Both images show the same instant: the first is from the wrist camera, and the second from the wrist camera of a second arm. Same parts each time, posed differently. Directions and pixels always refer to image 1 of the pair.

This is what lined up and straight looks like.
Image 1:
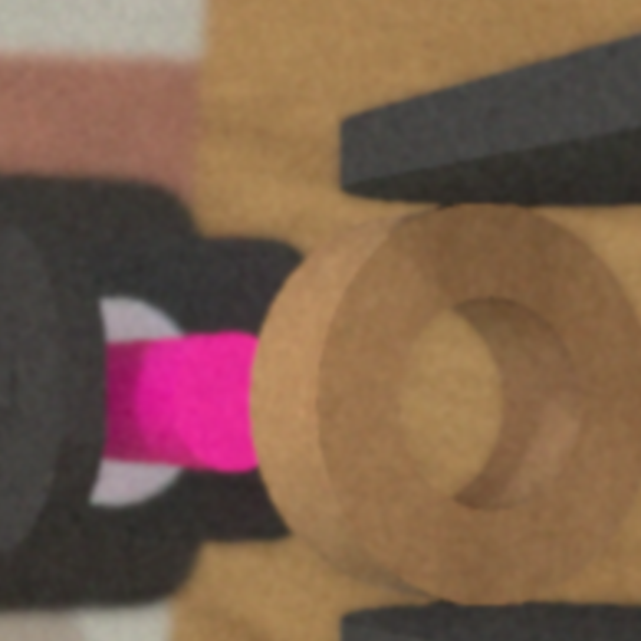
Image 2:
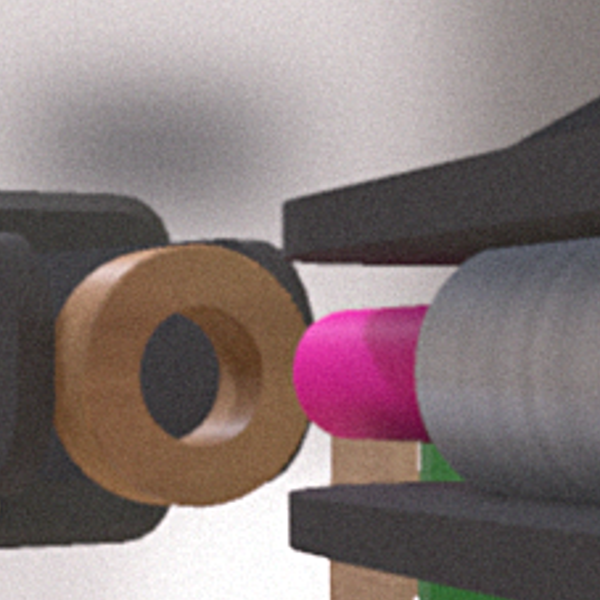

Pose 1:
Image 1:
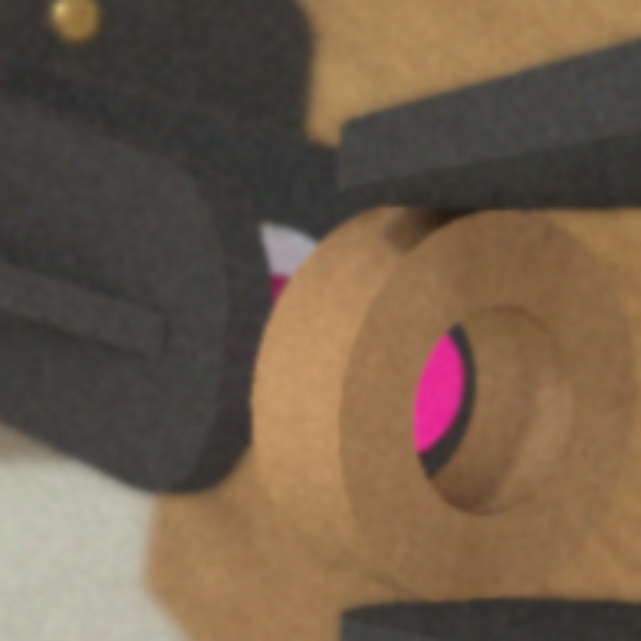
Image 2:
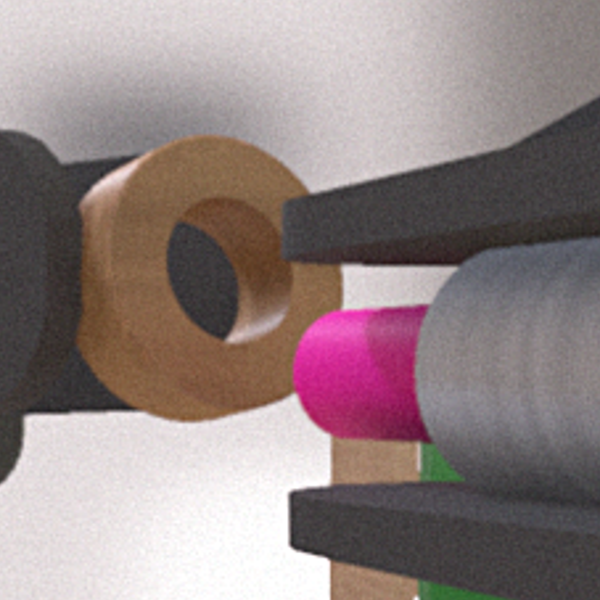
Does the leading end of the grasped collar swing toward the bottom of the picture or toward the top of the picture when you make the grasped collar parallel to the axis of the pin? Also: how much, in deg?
Up, 7°
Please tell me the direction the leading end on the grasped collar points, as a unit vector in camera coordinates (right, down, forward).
[-0.52, -0.09, 0.85]
